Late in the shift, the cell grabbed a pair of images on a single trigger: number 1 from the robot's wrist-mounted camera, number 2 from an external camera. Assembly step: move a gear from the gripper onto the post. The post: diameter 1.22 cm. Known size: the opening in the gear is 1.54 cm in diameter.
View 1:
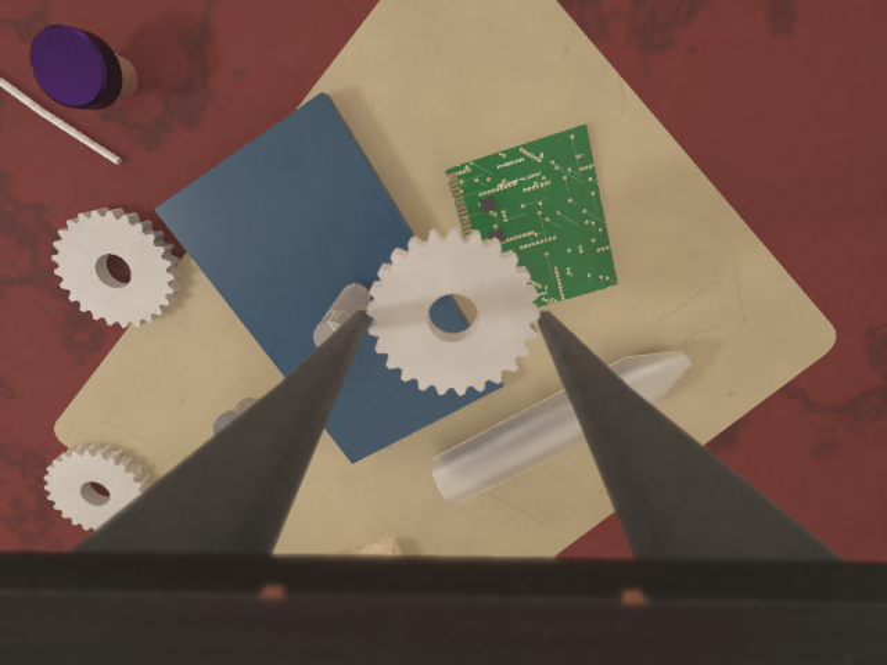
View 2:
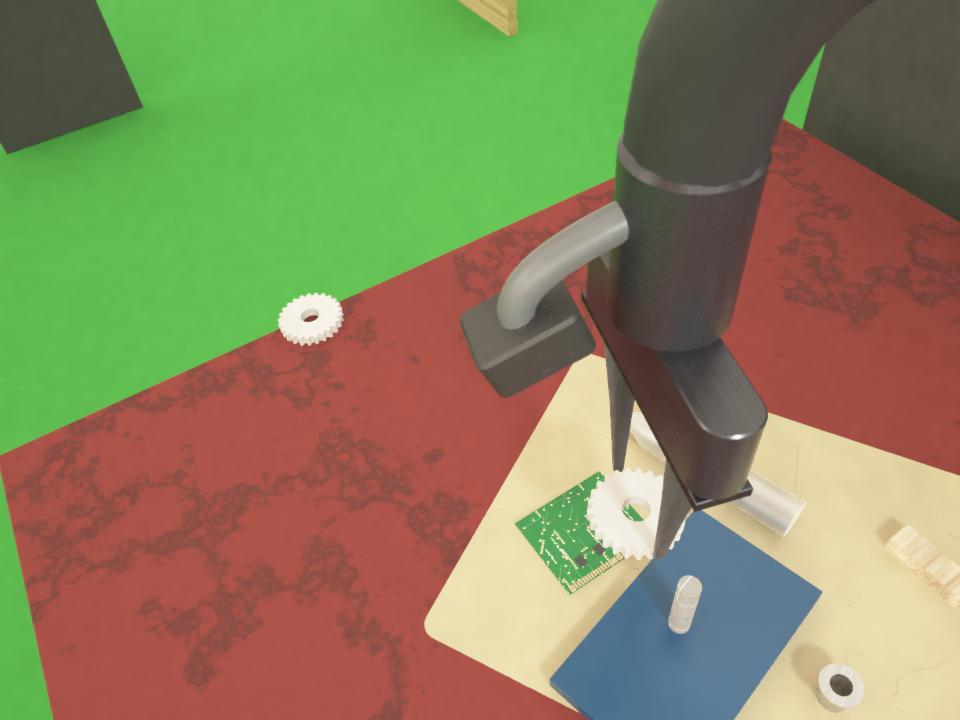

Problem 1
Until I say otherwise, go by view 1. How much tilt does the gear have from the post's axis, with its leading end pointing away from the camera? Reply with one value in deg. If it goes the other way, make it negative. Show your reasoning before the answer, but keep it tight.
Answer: Leading end at (453, 310)
10 mm back along its center line: (452, 321)
If it were straight, that would be at (452, 321)
The difference has a component of 0.0 px closer to the camera
At about 3.21 px/mm, that's 0.0 / 3.21 = 0.0 mm
Its tail end leans asin(0.0 / 10) = 0° that way
So: 0

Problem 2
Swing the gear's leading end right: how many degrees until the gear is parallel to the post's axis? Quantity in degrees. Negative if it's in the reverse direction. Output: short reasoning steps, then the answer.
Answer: Leading end at (453, 310)
10 mm back along its center line: (452, 321)
If it were straight, that would be at (452, 321)
The difference has a component of 0.0 px right
At about 3.36 px/mm, that's 0.0 / 3.36 = 0.0 mm
Its tail end leans asin(0.0 / 10) = 0° that way
So: 0

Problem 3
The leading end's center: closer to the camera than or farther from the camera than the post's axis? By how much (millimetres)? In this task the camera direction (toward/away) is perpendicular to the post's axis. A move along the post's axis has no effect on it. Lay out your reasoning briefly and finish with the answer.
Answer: View 1: leading end at (453, 310), post at (331, 338)
View 2: leading end at (635, 516), post at (690, 586)
Let g be the gap along the axis, d the offset away from view 1's camera, and s the offset to the right in view 1
s ≈ 34.7 mm
In view 1 it looks -26.4 mm out along the axis: 0.43 g + 0.88 d - 0.2 s = -26.4
In view 2 it looks -37.3 mm across the axis (right is positive): 0.94 d - 0.35 s = -37.3
Solving: g = 9.5 mm, d = -26.8 mm
So: closer, 26.8 mm
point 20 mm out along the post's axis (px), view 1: (316, 362)
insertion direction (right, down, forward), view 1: [0.02, -0.36, 0.93]
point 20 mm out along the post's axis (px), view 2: (695, 569)
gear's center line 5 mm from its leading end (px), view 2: (636, 511)
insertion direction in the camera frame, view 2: [0.07, 0.65, 0.75]
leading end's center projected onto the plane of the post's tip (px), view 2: (633, 525)
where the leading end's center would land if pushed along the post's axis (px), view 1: (453, 300)

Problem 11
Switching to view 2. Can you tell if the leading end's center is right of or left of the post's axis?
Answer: left

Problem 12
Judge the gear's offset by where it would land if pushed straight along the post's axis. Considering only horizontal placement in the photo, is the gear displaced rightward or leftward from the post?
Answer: It's displaced leftward.
